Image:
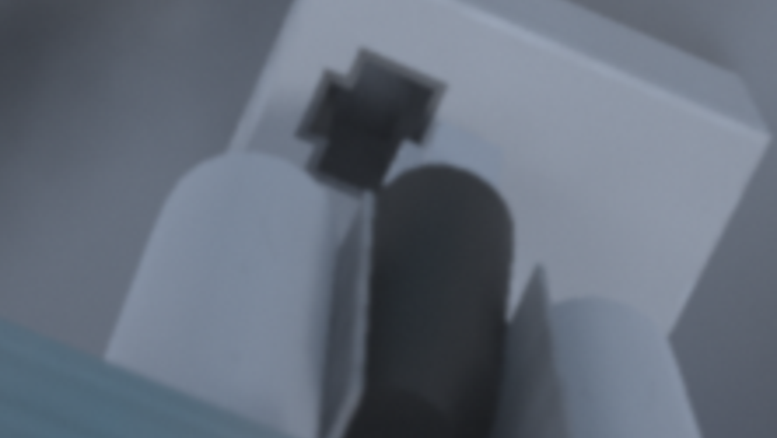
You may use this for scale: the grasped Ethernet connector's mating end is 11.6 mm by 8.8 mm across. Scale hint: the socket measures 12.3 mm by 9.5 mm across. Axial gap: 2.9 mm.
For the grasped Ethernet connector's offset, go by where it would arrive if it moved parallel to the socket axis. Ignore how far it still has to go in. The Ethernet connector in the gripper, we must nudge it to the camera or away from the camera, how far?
To the camera, 4.2 mm.
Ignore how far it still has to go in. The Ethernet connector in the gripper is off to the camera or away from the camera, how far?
Away from the camera, 4.2 mm.
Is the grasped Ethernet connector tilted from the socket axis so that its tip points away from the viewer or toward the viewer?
away
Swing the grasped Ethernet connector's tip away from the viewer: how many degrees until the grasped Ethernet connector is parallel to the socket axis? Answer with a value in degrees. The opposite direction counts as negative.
-2
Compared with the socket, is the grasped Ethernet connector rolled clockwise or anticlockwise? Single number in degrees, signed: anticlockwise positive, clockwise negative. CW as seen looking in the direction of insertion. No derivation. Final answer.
0
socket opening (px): (374, 130)
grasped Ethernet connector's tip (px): (446, 186)
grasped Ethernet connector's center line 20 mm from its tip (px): (427, 272)
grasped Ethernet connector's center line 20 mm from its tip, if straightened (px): (448, 281)
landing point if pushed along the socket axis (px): (446, 174)
